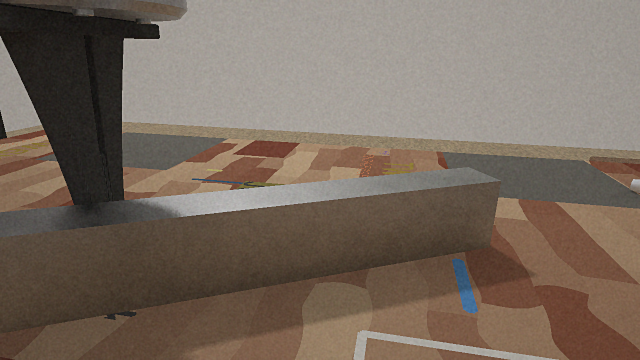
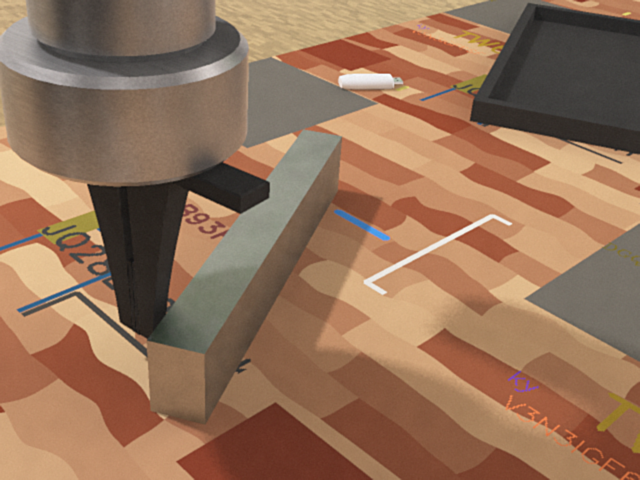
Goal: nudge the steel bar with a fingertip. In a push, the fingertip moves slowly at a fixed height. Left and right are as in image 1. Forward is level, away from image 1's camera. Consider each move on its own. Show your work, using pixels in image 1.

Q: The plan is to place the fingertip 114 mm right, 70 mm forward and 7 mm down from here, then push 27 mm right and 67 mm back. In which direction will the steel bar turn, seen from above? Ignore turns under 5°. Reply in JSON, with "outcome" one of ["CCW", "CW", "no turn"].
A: Center of mass: (284, 232)
Path: (381, 190) to (477, 251)
Looking along the push, its line passes 71 mm left of the center of mass.
Pushing on the left turns it clockwise.
Answer: {"outcome": "CW"}

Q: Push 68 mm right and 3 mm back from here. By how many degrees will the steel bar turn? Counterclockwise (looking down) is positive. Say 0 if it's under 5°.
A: Center of mass: (284, 232)
Path: (107, 233) to (288, 239)
The line of the push goes through the center of mass.
The fingertip meets that side 69° from head-on, so it slides along it, and the force ends up right of the center of mass.
That turns it counterclockwise.
Answer: 15

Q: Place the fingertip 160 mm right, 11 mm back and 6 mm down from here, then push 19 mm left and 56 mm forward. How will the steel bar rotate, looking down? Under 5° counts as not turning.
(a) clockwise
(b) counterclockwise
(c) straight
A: Center of mass: (284, 232)
Path: (547, 268) to (444, 206)
Looking along the push, its line passes 86 mm right of the center of mass.
Pushing on the right turns it counterclockwise.
Answer: b
